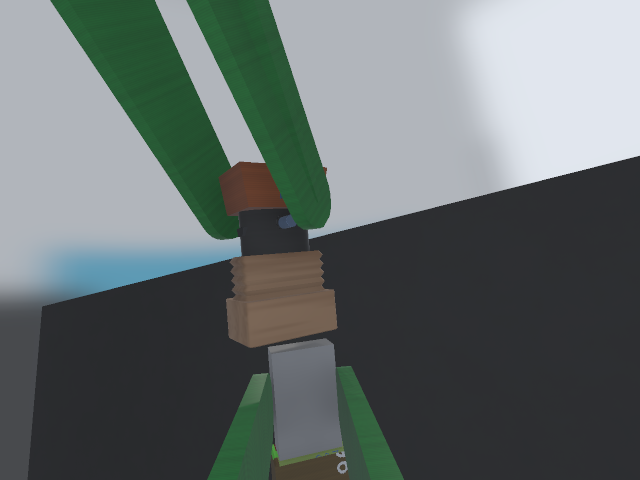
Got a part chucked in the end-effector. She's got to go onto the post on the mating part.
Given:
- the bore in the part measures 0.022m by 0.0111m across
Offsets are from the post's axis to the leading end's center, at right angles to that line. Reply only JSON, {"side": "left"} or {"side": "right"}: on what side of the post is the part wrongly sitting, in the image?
{"side": "left"}
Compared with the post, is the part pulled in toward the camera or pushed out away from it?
Pushed out
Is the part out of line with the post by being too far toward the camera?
No
